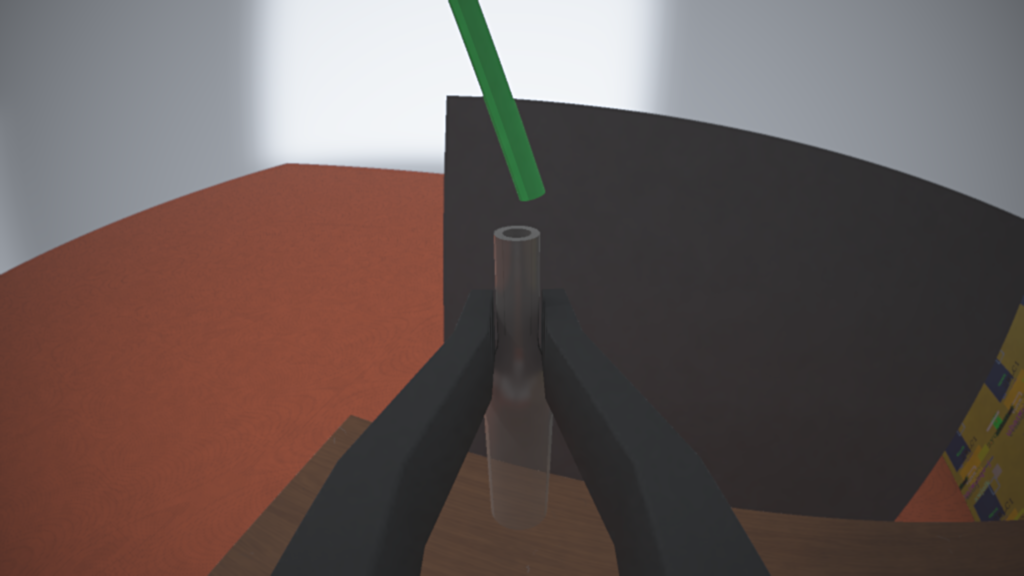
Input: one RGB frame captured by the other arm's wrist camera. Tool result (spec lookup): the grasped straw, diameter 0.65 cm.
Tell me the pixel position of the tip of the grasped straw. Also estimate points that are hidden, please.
[532, 195]
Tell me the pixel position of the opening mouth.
[516, 233]
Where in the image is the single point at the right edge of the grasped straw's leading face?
[545, 191]
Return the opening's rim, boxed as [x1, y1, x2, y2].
[502, 228, 531, 237]
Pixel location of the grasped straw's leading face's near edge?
[532, 199]
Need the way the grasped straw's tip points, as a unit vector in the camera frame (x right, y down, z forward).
[0.32, 0.83, 0.45]
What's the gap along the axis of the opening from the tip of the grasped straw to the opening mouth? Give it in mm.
10.3 mm
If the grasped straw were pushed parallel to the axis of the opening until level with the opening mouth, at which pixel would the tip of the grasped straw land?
[532, 235]
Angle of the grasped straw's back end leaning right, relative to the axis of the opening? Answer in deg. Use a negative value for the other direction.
-18
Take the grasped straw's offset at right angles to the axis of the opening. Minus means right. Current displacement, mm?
-3.9 mm
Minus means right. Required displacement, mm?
3.9 mm
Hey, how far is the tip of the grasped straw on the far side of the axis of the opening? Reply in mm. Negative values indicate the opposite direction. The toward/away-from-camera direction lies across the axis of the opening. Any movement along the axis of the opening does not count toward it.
-1.8
